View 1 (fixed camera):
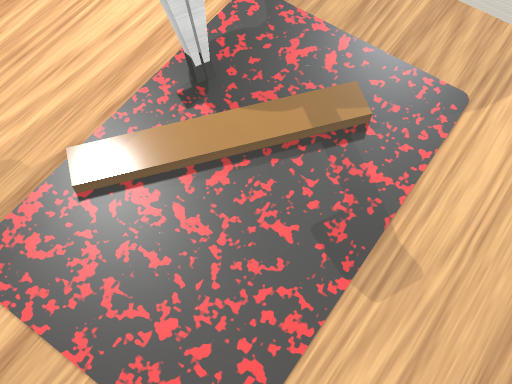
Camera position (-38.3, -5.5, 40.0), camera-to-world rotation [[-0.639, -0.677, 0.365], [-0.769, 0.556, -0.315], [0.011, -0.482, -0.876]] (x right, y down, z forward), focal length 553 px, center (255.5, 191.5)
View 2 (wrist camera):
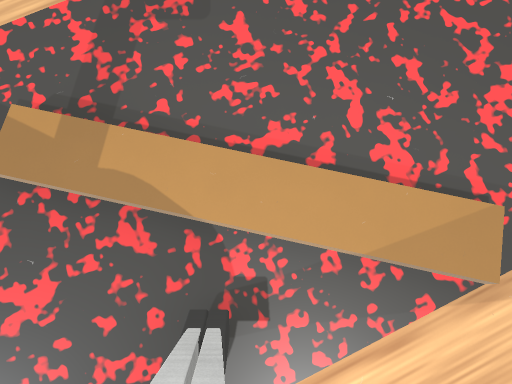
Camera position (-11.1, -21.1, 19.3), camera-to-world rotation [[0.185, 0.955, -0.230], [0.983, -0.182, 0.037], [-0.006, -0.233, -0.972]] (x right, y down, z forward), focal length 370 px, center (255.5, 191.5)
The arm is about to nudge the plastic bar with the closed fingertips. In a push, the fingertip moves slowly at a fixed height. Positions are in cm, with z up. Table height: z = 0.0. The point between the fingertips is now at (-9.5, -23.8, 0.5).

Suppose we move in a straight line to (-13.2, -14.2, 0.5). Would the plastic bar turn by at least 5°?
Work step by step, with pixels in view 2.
The push goes from (209, 325) to (381, 213).
In view 2, it goes mostly right.
The center of mass is at (240, 191).
The push's line passes below the center of mass.
Pushing right, below the center of mass, turns it counterclockwise.
Answer: Yes.

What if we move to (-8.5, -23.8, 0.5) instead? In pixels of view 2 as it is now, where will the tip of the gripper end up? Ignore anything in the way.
(212, 347)
